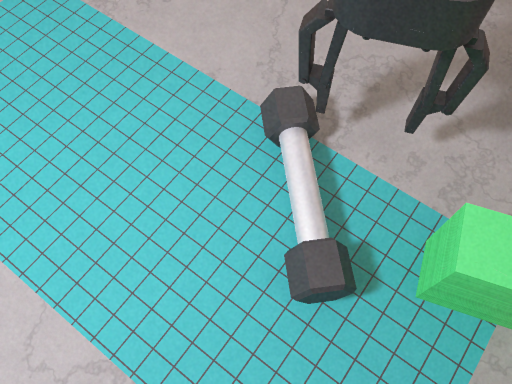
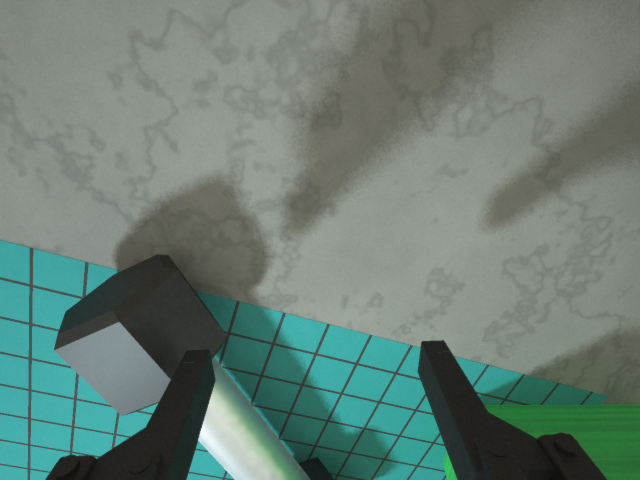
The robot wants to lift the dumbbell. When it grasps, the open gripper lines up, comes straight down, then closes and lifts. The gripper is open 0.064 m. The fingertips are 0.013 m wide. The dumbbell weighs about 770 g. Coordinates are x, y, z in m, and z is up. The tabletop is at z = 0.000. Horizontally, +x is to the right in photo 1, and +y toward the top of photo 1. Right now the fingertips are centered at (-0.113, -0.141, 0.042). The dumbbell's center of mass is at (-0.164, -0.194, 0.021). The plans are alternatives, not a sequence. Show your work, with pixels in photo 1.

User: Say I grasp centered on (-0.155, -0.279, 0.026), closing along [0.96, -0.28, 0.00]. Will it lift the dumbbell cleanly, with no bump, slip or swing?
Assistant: Open fingertips: (277, 281) and (367, 307)
Their height above the table: 0.026 m
Way in: clear.
The fingers overlap it by 0.015 m from their tips.
They meet a corner or a slope.
That's too steep for friction to hold.
Answer: No.

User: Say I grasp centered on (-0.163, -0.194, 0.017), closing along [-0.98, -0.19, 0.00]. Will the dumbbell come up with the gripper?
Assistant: Open fingertips: (264, 196) and (342, 182)
Their height above the table: 0.017 m
Way in: clear.
The fingers overlap it by 0.015 m from their tips.
Width at the pads: 0.024 m
Once gripped, the pads press on it head-on.
Weight: about 770 g
Center of mass: (303, 187), 0.001 m horizontally from the middle of where it's gripped
The pads can hold that.
Answer: Yes.

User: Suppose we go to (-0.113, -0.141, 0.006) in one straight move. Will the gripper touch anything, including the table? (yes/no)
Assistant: Path of the gripper's tip: (365, 116) to (356, 140)
Height above the table: 0.042 m to 0.006 m
After 0.013 m, a finger hits the dumbbell at (314, 121).
Answer: yes
